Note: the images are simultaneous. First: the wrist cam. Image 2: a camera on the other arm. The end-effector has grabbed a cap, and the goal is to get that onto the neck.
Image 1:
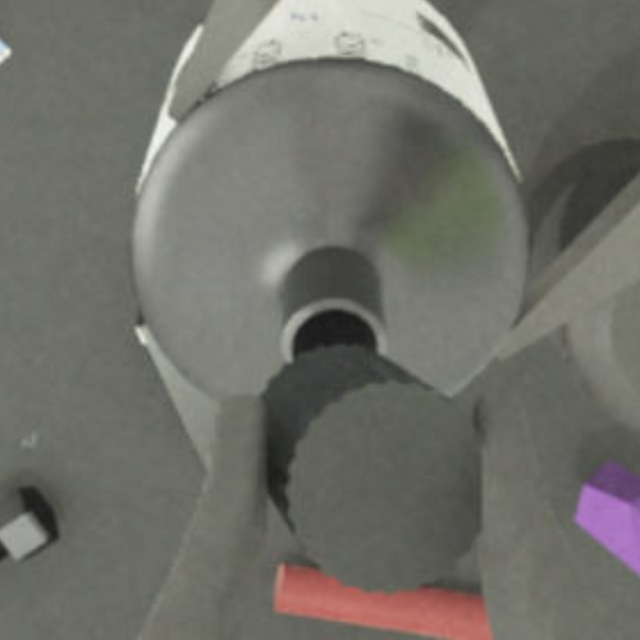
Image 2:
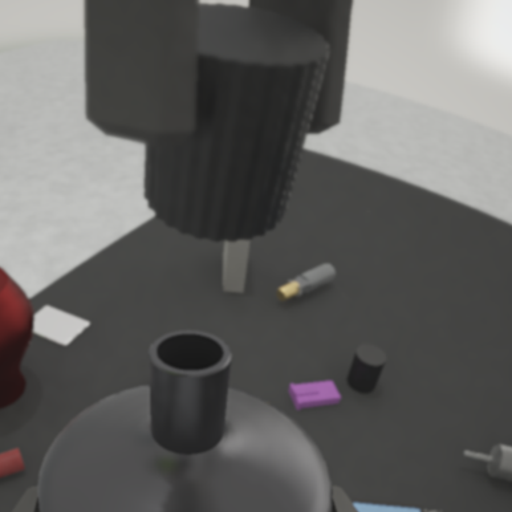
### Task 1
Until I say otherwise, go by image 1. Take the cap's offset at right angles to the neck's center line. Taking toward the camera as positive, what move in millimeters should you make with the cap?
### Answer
-4.3 mm
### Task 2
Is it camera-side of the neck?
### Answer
Yes.
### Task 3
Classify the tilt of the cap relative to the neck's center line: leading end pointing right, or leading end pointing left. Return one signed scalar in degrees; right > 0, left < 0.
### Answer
-11
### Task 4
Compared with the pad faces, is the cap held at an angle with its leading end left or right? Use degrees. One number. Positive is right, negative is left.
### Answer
-12
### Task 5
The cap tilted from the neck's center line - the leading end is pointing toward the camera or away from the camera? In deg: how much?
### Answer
Away, 18 deg
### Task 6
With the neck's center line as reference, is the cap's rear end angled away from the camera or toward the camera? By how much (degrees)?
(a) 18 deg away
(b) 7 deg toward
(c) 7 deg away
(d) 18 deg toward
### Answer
d
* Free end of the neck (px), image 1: (334, 348)
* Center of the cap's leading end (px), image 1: (338, 434)
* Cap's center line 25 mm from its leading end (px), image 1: (390, 487)
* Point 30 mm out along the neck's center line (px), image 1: (339, 471)
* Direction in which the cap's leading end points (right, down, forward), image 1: [-0.20, 0.03, 0.98]
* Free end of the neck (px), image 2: (190, 351)
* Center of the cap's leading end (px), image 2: (215, 193)
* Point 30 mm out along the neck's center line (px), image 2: (194, 181)
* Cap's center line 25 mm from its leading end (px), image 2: (241, 30)
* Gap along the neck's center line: 29.1 mm
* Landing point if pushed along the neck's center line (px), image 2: (207, 361)
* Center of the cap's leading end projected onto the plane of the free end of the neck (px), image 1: (333, 319)
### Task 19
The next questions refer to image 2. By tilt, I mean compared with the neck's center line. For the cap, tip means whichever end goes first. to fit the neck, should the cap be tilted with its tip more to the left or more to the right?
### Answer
right
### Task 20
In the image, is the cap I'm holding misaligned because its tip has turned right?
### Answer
No
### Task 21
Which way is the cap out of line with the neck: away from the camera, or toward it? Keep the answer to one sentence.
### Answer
It is out of line toward the camera.
